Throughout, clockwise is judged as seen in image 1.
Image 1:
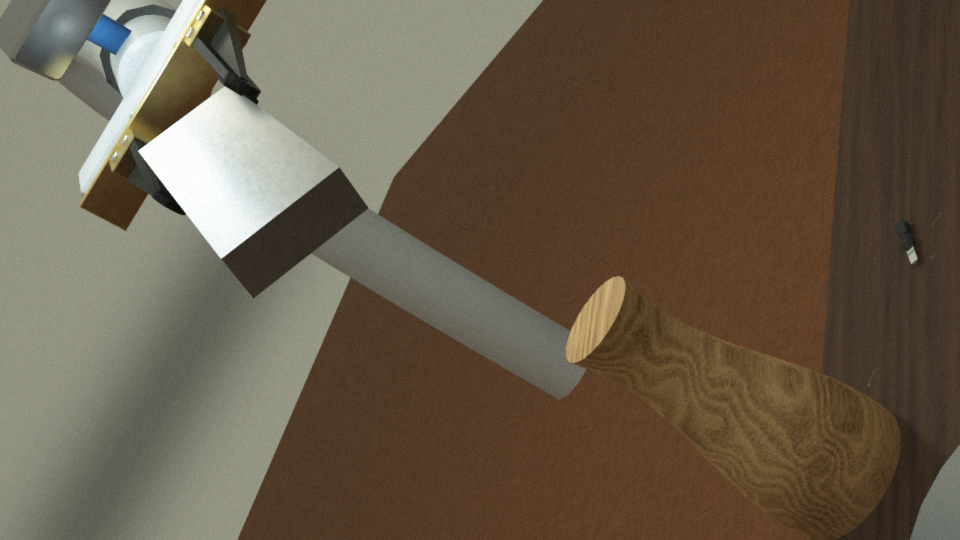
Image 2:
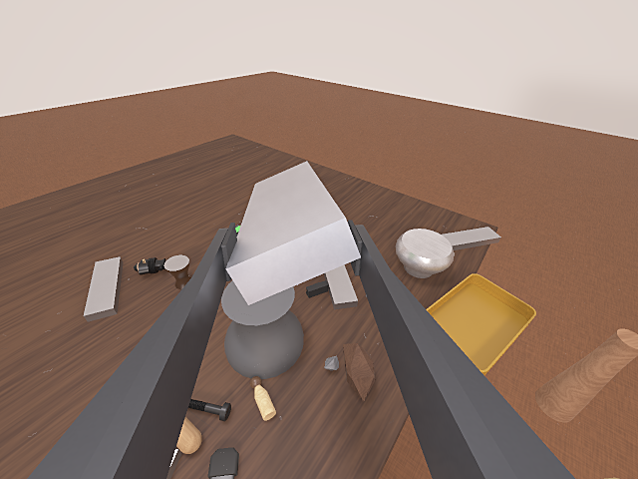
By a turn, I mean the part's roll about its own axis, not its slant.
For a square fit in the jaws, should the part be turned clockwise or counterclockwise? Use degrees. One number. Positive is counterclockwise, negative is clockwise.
22
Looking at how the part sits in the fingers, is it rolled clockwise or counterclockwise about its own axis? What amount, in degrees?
22 degrees clockwise
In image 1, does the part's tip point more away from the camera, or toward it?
Toward
